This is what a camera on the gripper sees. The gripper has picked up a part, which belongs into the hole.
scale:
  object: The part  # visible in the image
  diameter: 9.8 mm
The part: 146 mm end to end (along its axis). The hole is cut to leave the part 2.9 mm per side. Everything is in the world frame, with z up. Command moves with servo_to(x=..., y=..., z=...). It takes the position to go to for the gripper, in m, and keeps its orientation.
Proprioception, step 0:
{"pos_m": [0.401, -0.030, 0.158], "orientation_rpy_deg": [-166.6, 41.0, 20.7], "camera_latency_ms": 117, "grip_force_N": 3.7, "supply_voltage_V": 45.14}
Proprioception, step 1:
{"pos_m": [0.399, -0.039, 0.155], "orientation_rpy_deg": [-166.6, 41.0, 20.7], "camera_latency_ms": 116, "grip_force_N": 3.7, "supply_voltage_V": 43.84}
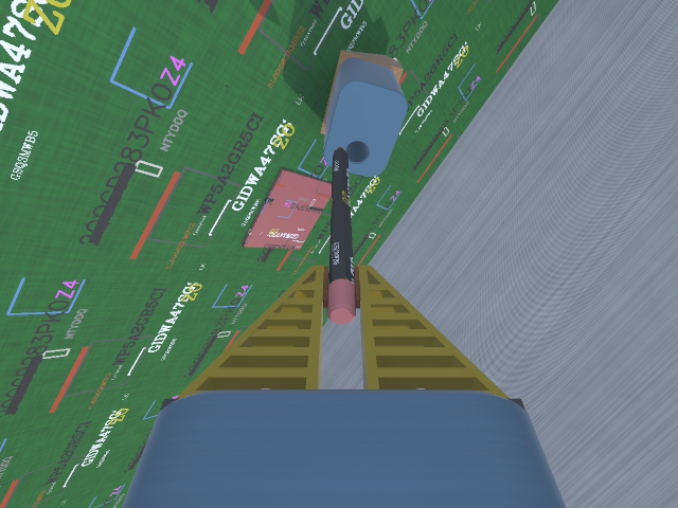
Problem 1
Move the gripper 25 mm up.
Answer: servo_to(x=0.399, y=-0.039, z=0.180)

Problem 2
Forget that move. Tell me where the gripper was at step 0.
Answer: [0.401, -0.030, 0.158]

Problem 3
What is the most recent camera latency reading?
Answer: 116 ms
